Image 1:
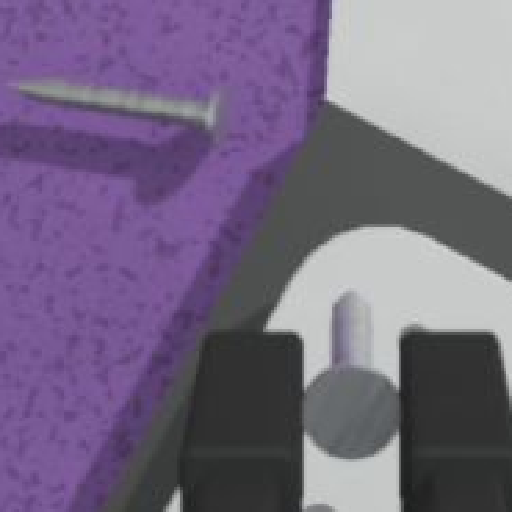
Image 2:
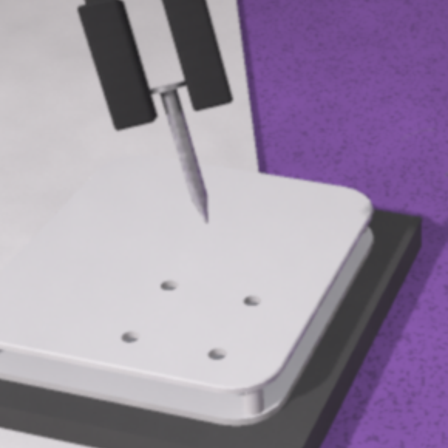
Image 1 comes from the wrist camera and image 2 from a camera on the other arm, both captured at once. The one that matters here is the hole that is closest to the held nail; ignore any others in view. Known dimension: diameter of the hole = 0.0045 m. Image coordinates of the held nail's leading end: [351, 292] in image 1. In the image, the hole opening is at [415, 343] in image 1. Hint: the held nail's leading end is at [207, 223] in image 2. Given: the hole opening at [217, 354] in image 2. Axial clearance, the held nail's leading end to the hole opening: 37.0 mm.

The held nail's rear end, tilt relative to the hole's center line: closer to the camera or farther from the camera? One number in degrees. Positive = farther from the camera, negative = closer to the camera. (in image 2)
24
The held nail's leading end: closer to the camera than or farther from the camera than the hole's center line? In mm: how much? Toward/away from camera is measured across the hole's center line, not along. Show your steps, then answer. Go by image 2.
Tip at [207, 223], hole at [217, 354]
Gap along the axis ≈ 37.0 mm
Pushed straight in, it lands at [223, 361]
Its miss has a component of 8.1 px closer to the camera
Scale that way ≈ 2.64 px/mm
Offset = 8.1 / 2.64 = 3.1 mm
Answer: Closer, 3.1 mm
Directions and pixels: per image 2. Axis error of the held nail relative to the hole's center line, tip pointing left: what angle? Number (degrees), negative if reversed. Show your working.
Tip at [207, 223]
20 mm back along its center line: [178, 127]
If it were straight, that would be at [196, 135]
The difference has a component of 16.4 px left
At about 5.03 px/mm, that's 16.4 / 5.03 = 3.3 mm
Its rear end leans asin(3.3 / 20) = 9° that way, so its tip points right
Answer: -9
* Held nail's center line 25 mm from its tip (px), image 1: [351, 397]
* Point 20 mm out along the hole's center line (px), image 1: [389, 334]
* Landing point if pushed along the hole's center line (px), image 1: [405, 315]
